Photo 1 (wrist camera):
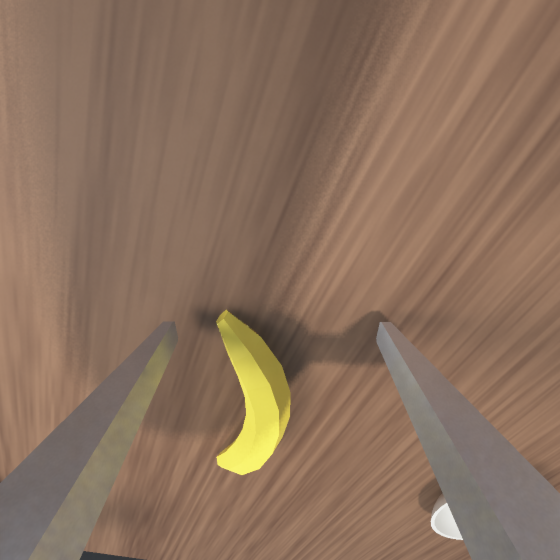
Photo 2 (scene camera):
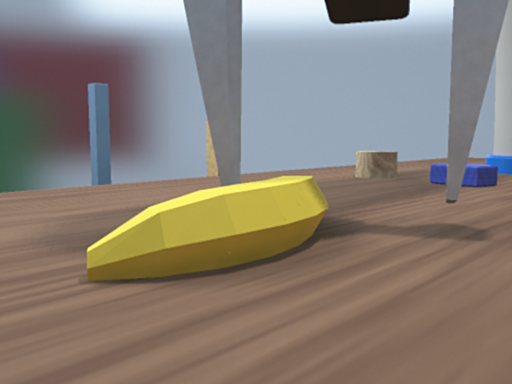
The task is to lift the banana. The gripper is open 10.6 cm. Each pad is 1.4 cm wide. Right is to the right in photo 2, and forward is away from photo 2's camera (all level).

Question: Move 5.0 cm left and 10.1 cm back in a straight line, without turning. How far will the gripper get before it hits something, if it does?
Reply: All the way
